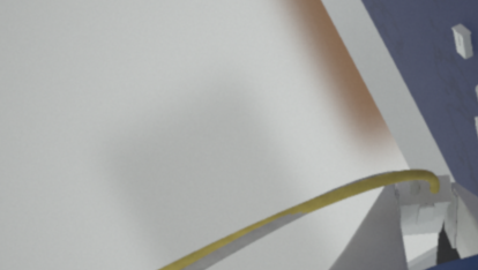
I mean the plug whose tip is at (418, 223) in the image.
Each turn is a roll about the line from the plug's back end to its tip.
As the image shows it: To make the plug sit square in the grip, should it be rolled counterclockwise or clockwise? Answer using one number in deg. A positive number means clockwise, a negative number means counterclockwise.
4.6
